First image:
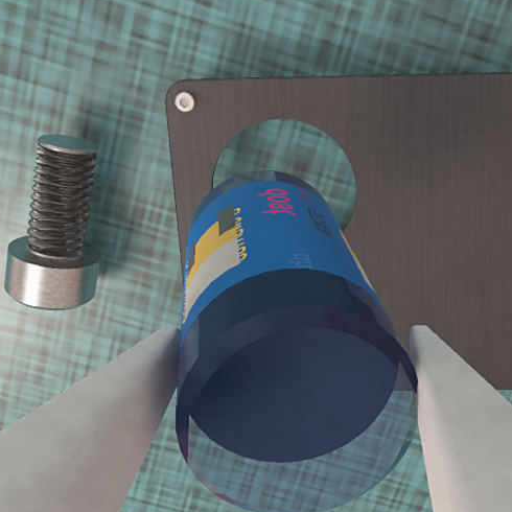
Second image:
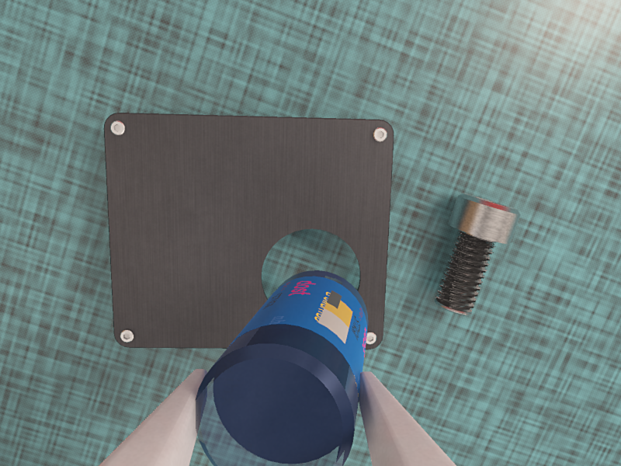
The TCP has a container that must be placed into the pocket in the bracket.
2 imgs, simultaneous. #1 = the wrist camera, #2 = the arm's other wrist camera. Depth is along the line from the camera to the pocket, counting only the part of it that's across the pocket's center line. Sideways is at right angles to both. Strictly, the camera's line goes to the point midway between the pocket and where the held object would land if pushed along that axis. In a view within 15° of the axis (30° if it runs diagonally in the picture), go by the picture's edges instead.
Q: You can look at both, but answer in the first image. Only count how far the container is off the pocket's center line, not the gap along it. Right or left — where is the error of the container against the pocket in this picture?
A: Left

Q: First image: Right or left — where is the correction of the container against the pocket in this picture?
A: Right

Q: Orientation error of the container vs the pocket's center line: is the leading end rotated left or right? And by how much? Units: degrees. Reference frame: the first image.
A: Left, 11°

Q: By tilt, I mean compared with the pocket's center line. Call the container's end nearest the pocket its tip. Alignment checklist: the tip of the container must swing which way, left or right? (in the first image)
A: right

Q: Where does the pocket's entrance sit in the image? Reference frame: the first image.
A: (283, 191)

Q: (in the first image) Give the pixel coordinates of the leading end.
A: (263, 239)

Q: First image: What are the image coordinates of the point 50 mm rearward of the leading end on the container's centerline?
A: (288, 357)

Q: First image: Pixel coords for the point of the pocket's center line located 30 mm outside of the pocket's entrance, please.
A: (272, 224)

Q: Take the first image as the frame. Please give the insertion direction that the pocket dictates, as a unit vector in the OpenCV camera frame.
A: [0.02, -0.33, 0.94]

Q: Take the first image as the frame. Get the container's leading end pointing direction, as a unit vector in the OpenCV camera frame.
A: [-0.17, -0.36, 0.92]

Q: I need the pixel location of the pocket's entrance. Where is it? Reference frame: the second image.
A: (311, 277)

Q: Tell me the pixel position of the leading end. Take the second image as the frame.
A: (318, 318)

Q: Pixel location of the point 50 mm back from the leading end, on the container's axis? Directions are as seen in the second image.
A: (287, 387)

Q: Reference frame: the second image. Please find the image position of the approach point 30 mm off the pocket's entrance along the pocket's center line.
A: (314, 302)

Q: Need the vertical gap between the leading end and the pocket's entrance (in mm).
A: 43.0 mm

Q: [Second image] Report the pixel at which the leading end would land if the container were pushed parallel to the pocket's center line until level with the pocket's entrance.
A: (312, 279)

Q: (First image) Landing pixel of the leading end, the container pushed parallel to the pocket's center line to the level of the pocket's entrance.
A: (281, 189)

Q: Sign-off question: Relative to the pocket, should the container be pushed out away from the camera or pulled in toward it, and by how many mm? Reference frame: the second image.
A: In toward the camera, 0.7 mm

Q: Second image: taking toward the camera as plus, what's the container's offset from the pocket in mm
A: -0.7 mm
